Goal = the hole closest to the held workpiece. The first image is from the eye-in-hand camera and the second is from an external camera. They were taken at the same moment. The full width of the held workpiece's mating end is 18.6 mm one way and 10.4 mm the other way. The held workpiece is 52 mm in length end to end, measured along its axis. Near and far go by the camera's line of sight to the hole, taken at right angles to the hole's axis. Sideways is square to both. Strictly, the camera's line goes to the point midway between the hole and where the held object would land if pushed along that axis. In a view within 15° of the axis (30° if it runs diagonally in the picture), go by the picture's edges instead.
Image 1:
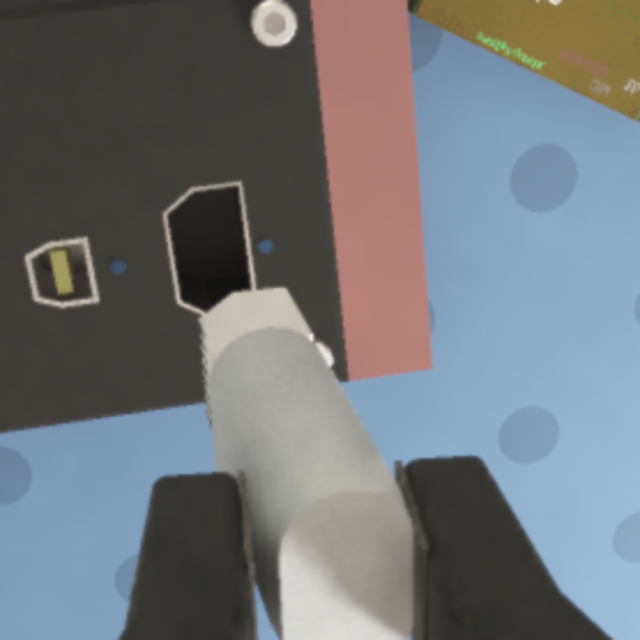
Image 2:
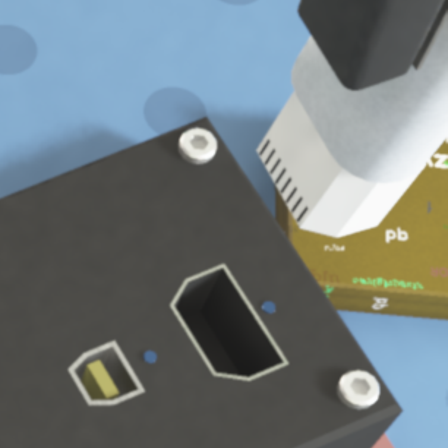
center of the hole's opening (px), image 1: (210, 253)
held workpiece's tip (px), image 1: (245, 363)
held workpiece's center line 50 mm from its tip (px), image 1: (343, 578)
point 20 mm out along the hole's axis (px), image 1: (220, 301)
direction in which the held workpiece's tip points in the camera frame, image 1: [-0.25, -0.49, 0.83]
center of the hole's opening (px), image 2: (223, 326)
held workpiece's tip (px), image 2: (310, 180)
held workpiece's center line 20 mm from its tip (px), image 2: (372, 92)
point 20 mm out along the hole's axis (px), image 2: (258, 263)
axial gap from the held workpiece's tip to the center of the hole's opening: 41.9 mm
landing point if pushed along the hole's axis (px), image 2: (231, 323)
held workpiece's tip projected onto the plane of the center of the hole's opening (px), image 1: (219, 252)
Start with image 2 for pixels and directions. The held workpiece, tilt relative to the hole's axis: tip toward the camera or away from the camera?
toward
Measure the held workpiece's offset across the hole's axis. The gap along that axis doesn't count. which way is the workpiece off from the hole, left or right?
right
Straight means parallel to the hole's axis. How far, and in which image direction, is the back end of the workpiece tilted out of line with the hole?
4° to the right
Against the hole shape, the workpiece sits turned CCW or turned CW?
CW
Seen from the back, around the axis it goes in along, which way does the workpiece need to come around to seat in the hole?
Counterclockwise
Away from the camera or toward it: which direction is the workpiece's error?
Away from the camera.
